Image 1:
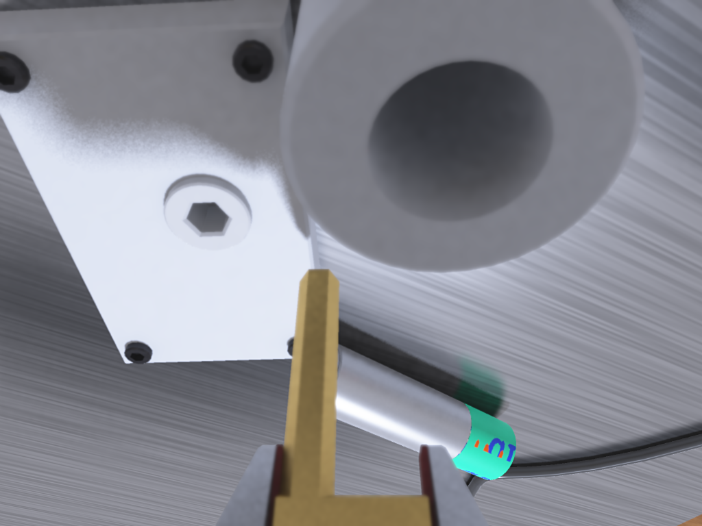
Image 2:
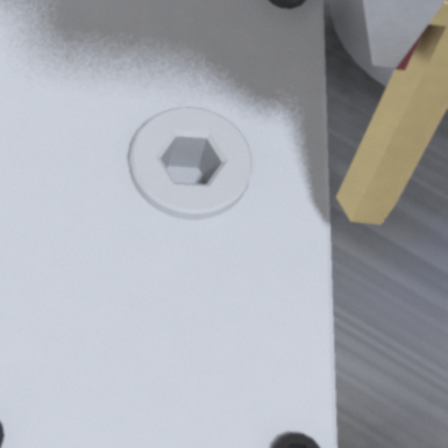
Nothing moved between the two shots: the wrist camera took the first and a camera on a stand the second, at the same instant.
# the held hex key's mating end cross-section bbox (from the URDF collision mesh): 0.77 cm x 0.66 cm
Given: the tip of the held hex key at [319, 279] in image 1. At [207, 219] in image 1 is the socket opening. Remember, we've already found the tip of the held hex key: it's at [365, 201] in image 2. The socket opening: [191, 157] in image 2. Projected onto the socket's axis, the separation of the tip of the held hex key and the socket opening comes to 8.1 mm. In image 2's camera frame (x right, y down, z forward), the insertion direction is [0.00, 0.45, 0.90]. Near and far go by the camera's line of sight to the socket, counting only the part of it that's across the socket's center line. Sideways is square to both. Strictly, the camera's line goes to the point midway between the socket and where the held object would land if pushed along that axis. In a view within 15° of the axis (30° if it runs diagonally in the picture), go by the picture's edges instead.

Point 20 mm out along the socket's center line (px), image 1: [185, 293]
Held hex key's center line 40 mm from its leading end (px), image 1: [308, 474]
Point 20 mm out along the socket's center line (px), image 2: [213, 80]
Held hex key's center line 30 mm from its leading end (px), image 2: [426, 78]
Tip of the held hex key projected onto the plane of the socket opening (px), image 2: [351, 230]
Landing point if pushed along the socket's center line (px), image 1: [321, 252]
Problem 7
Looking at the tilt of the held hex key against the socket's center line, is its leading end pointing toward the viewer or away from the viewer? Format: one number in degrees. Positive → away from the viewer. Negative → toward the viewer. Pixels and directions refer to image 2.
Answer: 0
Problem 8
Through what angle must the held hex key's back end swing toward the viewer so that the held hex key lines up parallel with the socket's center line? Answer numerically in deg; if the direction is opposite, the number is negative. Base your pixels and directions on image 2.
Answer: 0
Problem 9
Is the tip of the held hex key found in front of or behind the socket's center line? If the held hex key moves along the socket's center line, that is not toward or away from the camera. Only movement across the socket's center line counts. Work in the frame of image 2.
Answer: In front
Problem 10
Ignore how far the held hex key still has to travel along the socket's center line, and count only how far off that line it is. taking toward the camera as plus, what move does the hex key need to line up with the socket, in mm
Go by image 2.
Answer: -2 mm
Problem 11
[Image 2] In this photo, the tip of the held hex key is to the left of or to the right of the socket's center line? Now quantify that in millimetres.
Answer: Right, 23 mm
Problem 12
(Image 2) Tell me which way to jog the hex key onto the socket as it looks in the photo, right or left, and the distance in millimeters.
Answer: Left, 23 millimeters
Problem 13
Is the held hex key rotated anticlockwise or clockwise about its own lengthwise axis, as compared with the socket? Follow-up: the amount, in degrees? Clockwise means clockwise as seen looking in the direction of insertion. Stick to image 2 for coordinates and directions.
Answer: Clockwise, 3°
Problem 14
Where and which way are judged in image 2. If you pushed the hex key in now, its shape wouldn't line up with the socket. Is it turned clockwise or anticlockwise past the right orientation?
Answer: It's turned clockwise past it.
